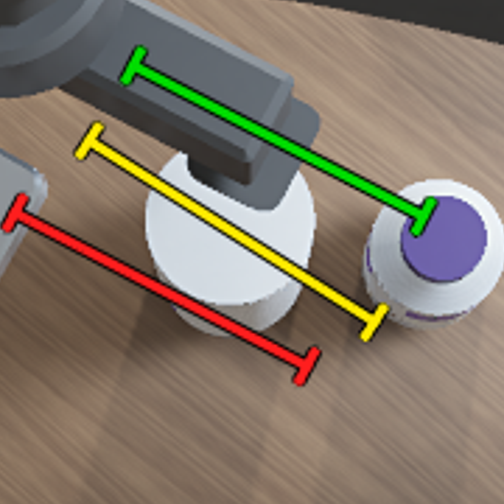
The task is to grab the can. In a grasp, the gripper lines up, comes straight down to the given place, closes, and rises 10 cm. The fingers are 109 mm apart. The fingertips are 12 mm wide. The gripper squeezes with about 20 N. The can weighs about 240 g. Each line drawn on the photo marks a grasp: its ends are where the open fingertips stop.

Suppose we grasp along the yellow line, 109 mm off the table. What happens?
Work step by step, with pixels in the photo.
Open fingertips: [89, 140] and [374, 321]
Way in: clear.
The fingers overlap it by 25 mm from their tips.
Width at the pads: 52 mm
Once gripped, the pads press on it head-on.
Weight: about 240 g
Center of mass: [230, 243], 0 mm horizontally from the middle of where it's gripped
The pads can hold that.
Answer: It's held firmly, and lifts cleanly.
